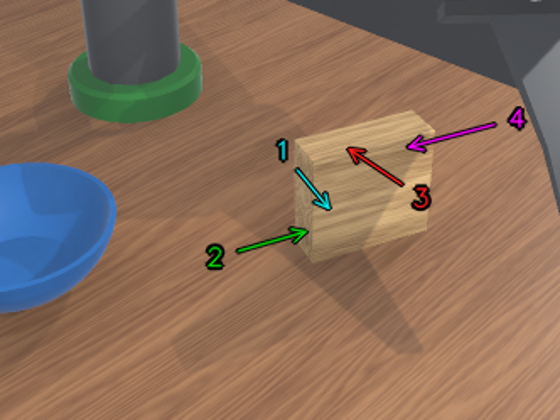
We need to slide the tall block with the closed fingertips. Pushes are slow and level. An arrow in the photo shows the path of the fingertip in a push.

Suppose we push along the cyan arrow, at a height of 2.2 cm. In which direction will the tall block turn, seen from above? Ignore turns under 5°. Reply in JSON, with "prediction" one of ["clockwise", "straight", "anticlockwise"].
{"prediction": "anticlockwise"}
